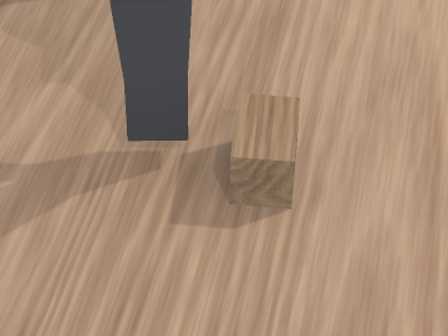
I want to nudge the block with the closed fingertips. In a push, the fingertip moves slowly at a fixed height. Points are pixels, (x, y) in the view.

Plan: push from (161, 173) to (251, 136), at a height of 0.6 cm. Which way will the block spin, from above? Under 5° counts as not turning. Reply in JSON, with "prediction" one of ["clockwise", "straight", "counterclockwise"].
{"prediction": "clockwise"}
